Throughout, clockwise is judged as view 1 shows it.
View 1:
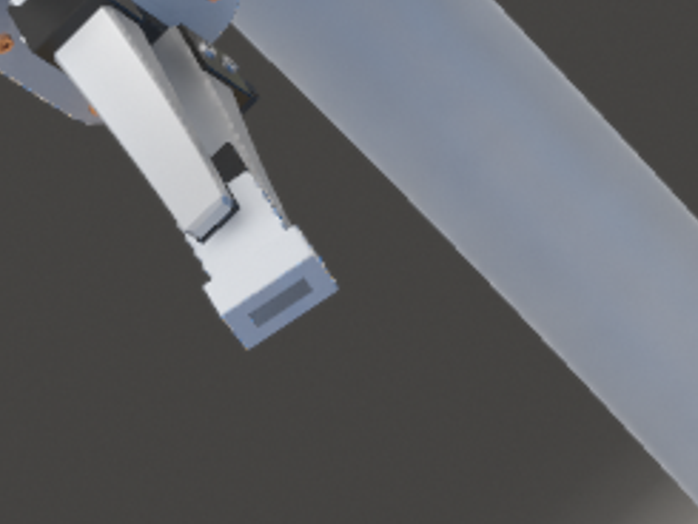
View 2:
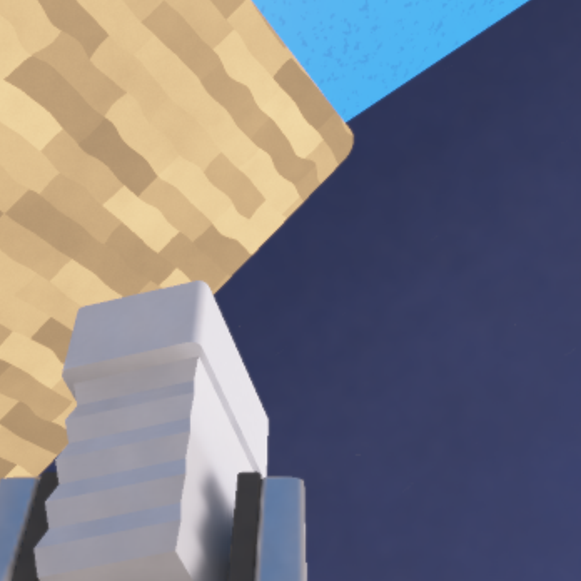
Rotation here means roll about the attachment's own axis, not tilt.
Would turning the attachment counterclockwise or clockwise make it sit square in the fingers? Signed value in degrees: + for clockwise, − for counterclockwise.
-15
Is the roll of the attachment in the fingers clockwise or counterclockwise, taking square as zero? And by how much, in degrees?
clockwise, 15°
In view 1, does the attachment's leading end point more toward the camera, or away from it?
toward
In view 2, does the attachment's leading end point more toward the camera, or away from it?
away
